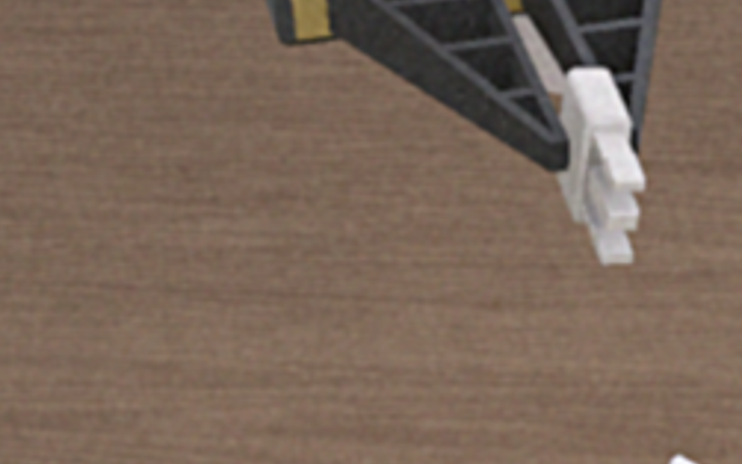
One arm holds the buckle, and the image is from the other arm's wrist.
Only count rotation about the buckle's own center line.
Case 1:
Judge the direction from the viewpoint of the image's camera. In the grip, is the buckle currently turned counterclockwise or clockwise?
clockwise
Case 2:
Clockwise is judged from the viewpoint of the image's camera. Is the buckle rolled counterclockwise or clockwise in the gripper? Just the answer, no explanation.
clockwise
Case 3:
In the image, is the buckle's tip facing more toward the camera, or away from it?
toward
